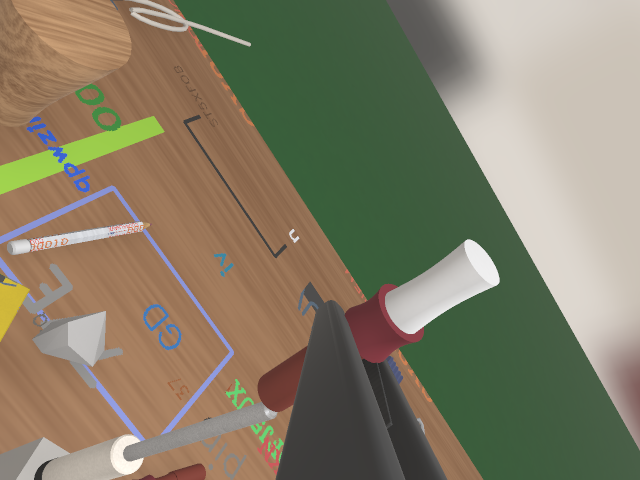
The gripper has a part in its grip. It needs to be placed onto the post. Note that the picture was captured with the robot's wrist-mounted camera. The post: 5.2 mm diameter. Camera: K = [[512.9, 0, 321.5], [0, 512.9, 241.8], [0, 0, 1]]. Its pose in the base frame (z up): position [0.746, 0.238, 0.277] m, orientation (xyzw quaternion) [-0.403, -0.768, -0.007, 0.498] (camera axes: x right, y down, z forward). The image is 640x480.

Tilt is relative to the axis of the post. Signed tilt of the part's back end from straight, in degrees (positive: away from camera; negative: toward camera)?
-6.4°
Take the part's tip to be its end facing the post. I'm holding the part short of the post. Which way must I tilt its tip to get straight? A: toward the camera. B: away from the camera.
A
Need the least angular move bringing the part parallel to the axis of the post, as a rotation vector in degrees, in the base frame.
[-11, 2, 0]
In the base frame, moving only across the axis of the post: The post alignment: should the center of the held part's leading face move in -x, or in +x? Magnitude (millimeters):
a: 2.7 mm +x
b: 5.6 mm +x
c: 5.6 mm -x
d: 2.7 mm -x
a
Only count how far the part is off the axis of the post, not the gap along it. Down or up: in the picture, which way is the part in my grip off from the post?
up
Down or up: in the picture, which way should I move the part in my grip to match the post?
down
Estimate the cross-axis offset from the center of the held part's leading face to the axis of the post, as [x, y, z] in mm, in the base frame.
[2.7, 2.8, 0.0]
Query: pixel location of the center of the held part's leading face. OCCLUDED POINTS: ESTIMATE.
(273, 392)
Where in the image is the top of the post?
(272, 408)
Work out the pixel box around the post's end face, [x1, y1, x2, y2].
[267, 401, 277, 415]
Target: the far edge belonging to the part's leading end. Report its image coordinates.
(287, 388)
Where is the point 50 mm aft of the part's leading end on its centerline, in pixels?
(412, 305)
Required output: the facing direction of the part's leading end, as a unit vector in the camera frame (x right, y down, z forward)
[-0.65, 0.53, 0.55]
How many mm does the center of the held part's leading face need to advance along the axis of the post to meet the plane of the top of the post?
1.7 mm
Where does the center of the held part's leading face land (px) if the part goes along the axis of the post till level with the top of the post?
(268, 394)
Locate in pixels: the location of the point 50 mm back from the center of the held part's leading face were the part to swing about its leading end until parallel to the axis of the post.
(439, 337)
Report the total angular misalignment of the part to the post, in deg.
11.1°
